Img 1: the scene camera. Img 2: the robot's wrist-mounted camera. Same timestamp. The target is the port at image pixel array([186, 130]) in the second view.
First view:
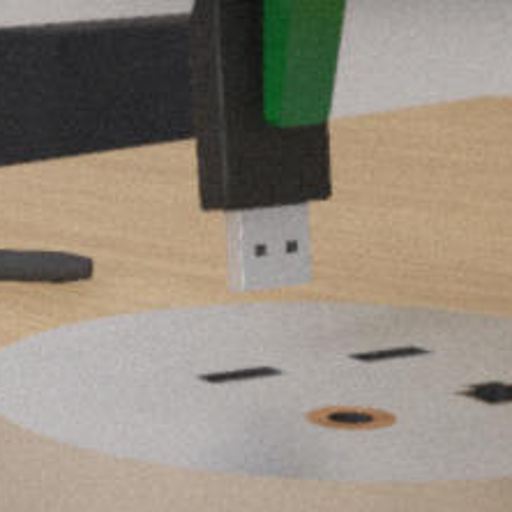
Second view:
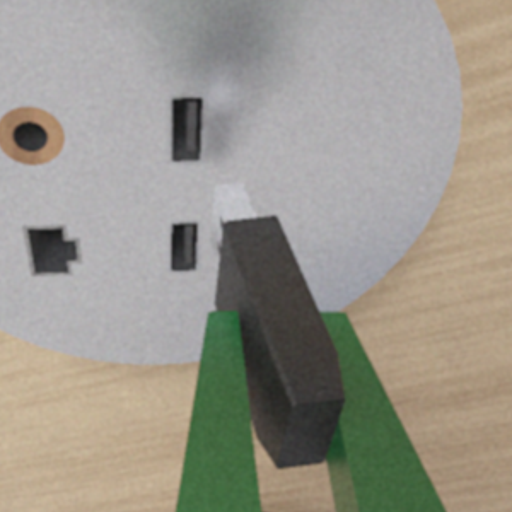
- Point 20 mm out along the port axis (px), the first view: (246,239)
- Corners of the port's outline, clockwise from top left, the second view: (171,97), (203,96), (200,160), (171,161)
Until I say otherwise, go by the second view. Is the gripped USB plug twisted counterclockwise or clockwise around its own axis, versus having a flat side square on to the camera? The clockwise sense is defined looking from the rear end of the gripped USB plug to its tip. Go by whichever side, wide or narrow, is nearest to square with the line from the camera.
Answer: Clockwise
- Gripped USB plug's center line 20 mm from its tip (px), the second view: (257,296)
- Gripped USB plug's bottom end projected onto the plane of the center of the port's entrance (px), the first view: (267,359)
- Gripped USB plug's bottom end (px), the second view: (225,212)
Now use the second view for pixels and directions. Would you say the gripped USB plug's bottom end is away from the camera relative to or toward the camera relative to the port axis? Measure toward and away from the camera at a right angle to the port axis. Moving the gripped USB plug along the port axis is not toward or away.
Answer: Away
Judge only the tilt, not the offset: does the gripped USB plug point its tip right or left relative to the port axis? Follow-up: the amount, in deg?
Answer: 9° left
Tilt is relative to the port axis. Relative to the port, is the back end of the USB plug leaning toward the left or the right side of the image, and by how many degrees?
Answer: Toward the right side, 9 degrees
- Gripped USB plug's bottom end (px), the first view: (270,287)
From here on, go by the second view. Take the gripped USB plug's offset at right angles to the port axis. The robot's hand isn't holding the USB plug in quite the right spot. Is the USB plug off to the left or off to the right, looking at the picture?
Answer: It's off to the right.
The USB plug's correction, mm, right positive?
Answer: -5 mm
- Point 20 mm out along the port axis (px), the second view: (191,207)
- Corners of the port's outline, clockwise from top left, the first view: (195,376), (267,366), (287,373), (213,384)
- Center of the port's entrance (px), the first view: (241,375)
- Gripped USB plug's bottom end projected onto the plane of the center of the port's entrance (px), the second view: (221,170)
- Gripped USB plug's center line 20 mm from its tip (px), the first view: (262,151)
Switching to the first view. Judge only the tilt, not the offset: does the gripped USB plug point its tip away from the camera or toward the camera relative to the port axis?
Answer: Toward
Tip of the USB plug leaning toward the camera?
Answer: Yes
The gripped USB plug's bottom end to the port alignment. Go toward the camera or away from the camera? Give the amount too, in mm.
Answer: 10 mm toward
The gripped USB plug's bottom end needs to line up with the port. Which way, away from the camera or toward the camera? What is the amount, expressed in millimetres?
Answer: 10 mm toward
